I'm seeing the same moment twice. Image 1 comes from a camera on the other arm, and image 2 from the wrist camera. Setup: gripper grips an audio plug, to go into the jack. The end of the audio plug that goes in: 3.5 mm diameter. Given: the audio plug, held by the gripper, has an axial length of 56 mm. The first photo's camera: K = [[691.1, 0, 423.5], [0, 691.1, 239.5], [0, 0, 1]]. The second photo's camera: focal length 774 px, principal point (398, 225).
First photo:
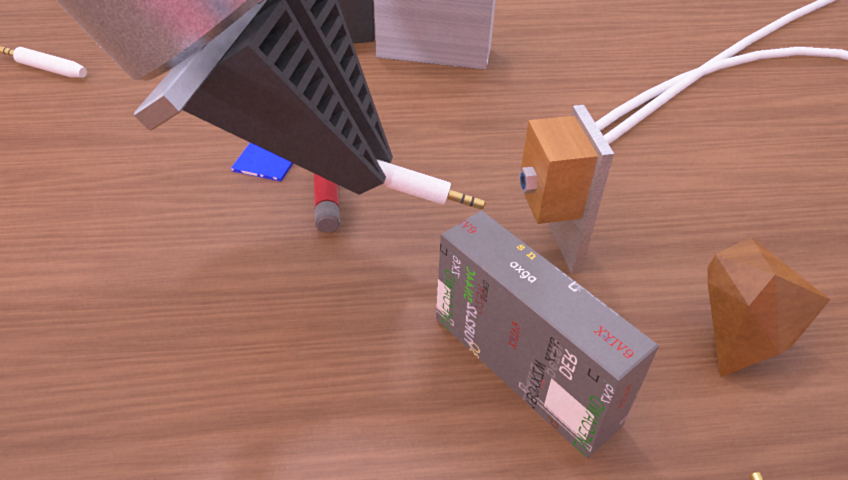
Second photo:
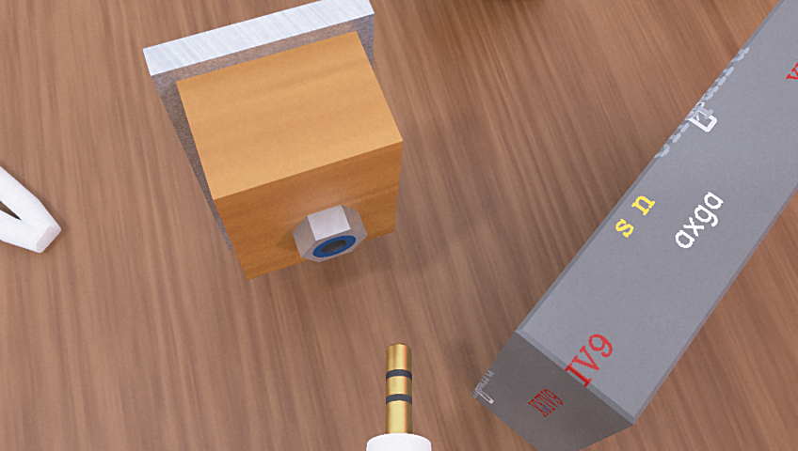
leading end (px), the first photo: (484, 205)
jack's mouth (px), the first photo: (523, 181)
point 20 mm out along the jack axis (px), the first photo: (469, 187)
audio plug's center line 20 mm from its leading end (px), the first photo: (431, 188)
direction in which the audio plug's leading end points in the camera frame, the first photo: [0.95, 0.30, 0.06]
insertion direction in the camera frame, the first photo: [0.98, -0.12, 0.15]
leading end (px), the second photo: (398, 346)
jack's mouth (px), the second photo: (334, 246)
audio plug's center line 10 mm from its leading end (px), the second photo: (398, 415)
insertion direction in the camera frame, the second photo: [-0.35, -0.87, 0.35]
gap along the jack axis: 15 mm
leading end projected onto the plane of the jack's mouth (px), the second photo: (362, 252)
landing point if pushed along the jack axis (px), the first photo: (524, 200)

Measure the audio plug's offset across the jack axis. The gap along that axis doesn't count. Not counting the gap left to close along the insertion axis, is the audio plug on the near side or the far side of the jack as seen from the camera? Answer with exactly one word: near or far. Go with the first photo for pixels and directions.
far

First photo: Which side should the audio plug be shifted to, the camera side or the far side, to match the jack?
The camera side, 1 mm.

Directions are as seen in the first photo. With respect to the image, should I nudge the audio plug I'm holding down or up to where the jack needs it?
up

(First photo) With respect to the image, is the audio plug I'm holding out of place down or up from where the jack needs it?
down

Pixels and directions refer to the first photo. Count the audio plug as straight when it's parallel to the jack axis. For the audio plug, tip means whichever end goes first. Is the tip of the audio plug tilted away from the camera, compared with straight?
No

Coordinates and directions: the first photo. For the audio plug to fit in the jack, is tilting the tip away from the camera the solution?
Yes

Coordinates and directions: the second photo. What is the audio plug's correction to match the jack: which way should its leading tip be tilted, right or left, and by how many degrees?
Left, 19 degrees
